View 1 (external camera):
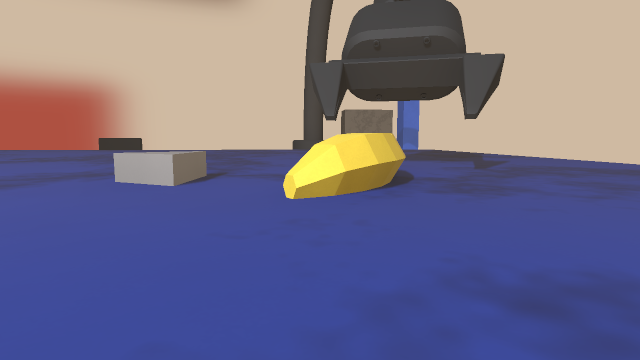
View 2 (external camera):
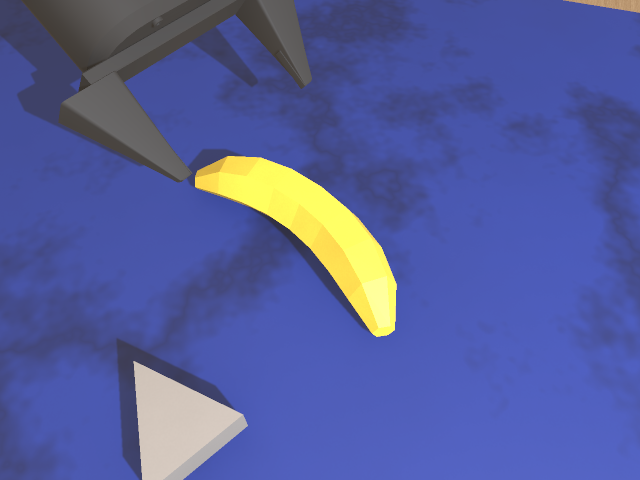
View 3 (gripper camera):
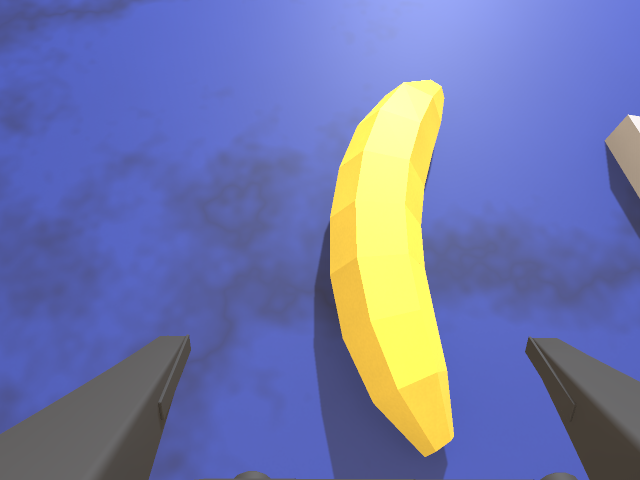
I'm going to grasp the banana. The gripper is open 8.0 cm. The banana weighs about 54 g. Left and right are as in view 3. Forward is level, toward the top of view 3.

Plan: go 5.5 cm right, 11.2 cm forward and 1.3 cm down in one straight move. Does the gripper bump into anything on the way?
No.
